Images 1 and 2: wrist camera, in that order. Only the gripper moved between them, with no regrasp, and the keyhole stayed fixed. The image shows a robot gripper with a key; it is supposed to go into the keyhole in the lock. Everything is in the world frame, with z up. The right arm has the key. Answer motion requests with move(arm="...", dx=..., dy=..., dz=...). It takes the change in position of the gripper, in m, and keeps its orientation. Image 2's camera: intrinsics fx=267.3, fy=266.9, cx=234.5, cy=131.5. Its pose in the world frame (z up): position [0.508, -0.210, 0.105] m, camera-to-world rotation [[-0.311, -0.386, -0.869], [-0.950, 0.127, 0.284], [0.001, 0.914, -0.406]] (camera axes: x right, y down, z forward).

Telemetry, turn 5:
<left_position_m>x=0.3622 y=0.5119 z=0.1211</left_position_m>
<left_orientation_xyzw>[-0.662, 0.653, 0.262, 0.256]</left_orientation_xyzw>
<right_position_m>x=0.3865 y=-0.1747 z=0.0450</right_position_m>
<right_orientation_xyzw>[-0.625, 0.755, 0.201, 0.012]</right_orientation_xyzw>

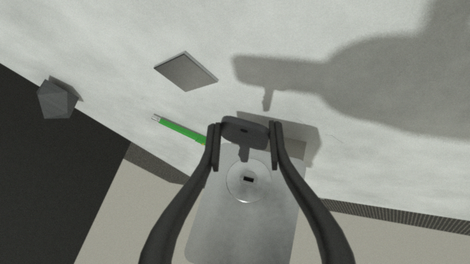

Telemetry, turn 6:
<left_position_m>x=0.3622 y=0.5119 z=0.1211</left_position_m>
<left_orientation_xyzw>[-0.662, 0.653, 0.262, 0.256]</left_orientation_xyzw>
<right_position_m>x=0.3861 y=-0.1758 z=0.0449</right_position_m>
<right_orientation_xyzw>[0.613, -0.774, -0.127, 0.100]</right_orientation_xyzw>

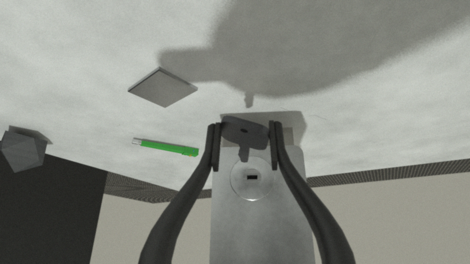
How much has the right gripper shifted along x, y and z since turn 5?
x=-0.0004 y=-0.0011 z=-0.0001

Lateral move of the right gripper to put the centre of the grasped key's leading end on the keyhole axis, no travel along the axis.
move(arm="right", dx=-0.0013, dy=-0.0055, dz=0.0087)
